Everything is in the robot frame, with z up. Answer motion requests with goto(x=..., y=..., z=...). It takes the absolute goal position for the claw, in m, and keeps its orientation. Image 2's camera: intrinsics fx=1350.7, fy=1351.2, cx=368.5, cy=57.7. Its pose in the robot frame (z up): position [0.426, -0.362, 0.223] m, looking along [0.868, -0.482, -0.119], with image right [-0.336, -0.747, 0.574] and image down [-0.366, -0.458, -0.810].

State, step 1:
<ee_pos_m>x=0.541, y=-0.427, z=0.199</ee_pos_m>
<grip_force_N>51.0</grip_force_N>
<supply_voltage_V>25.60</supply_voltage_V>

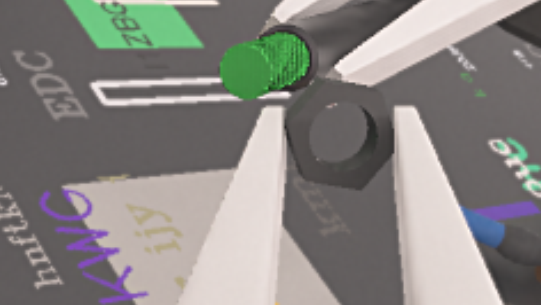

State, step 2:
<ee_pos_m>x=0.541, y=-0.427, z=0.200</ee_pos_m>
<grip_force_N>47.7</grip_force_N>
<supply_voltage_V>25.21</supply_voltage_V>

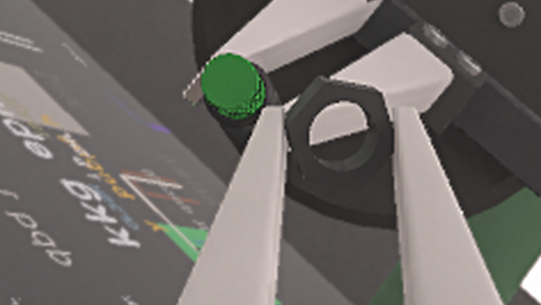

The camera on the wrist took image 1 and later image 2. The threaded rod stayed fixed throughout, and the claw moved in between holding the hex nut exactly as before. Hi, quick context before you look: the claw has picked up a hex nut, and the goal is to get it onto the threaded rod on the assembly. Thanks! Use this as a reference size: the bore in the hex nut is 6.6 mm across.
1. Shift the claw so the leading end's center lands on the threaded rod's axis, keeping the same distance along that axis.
goto(x=0.547, y=-0.417, z=0.198)

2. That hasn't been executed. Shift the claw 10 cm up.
goto(x=0.541, y=-0.427, z=0.300)

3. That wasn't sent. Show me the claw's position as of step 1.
x=0.541, y=-0.427, z=0.199
